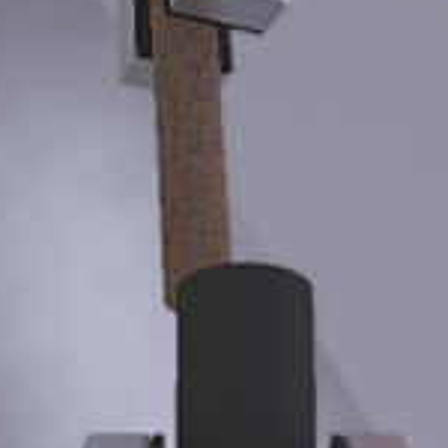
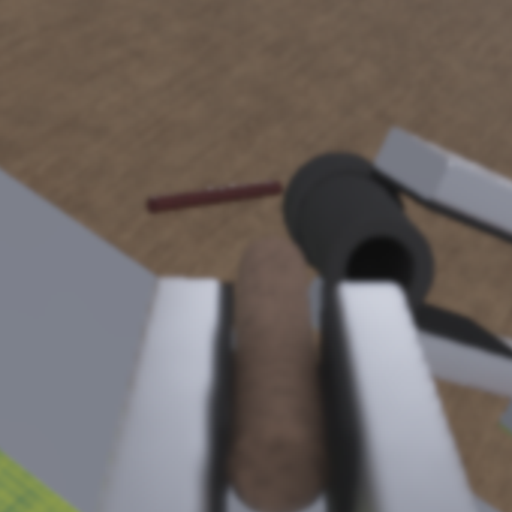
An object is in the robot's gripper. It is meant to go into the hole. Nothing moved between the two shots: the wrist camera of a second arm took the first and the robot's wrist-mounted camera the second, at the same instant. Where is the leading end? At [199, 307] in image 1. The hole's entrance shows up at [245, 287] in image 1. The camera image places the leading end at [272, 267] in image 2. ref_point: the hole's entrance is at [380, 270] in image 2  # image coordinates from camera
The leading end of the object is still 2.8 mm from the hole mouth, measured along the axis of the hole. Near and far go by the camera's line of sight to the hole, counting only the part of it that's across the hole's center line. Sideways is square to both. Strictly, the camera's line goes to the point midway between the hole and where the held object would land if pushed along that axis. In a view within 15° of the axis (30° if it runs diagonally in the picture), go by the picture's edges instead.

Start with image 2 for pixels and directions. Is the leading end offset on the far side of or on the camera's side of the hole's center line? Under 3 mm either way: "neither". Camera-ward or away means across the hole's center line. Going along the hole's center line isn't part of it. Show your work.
Image 2: leading end at [272, 267], hole at [380, 270]
Image 1: leading end at [199, 307], hole at [245, 287]
Let g be the gap along the axis, d the offset away from image 2's camera, and s the offset to the right in image 2
s ≈ -11.2 mm
In image 2 it looks -7.3 mm out along the axis: 0.29 g + 0.95 d + 0.11 s = -7.3
In image 1 it looks -2.1 mm out along the axis: 0.93 g + 0.31 d + 0.22 s = -2.1
Solving: g = 2.8 mm, d = -7.2 mm
Answer: camera's side

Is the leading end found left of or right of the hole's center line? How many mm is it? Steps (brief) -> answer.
Leading end at [272, 267], hole at [380, 270]
Gap along the axis ≈ 2.8 mm
Pushed straight in, it lands at [270, 261]
Its miss has a component of 93.9 px left
Scale that way ≈ 8.39 px/mm
Offset = 93.9 / 8.39 = 11.2 mm
Answer: left, 11.2 mm

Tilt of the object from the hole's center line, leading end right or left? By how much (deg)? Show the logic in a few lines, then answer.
Leading end at [272, 267]
50 mm back along its center line: [277, 429]
If it were straight, that would be at [324, 414]
The difference has a component of 49.2 px left
At about 12.15 px/mm, that's 49.2 / 12.15 = 4.0 mm
Its tail end leans asin(4.0 / 50) = 5° that way, so its leading end points right
Answer: right, 5°
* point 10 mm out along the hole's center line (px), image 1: [244, 196]
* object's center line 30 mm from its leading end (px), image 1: [186, 78]
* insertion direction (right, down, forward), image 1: [0.00, 0.97, -0.23]
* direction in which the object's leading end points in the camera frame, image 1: [0.06, 0.96, -0.28]
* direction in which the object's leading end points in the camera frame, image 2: [-0.01, -0.35, 0.94]
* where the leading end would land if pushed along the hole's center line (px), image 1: [199, 331]

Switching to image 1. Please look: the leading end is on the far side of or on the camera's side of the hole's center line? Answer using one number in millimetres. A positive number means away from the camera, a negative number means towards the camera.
12.5

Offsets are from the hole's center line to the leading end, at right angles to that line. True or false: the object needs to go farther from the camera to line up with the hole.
False
